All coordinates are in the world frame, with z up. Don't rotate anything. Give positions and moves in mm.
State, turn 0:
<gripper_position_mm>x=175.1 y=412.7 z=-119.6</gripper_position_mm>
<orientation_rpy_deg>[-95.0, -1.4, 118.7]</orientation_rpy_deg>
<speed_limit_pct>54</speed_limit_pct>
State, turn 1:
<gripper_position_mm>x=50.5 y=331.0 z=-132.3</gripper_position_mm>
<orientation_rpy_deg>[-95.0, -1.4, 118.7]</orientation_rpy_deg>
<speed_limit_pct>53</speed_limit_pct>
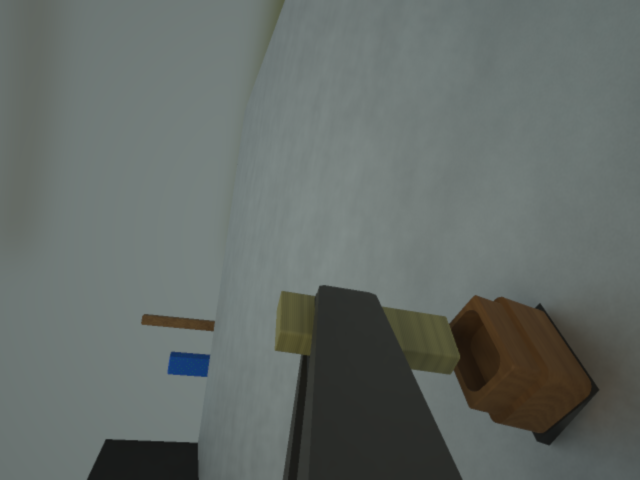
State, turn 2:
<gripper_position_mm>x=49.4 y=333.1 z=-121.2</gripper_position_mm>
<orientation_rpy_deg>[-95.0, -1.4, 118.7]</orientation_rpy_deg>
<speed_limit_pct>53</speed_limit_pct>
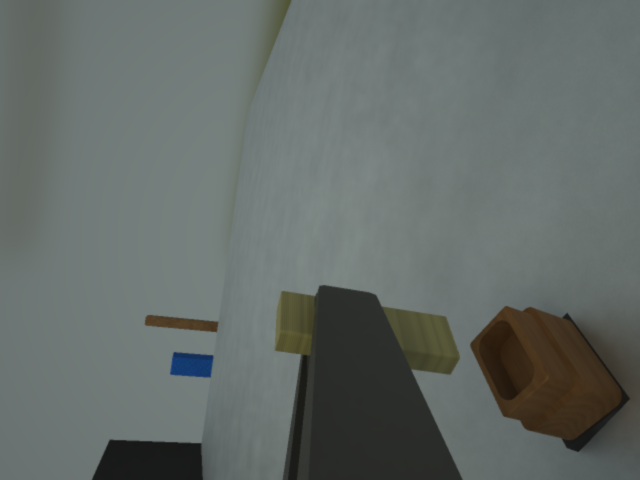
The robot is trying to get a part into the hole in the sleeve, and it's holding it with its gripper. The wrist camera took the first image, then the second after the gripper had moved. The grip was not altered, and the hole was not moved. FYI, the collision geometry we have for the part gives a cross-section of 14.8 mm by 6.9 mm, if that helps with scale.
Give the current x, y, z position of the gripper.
x=49.4 y=333.1 z=-121.2
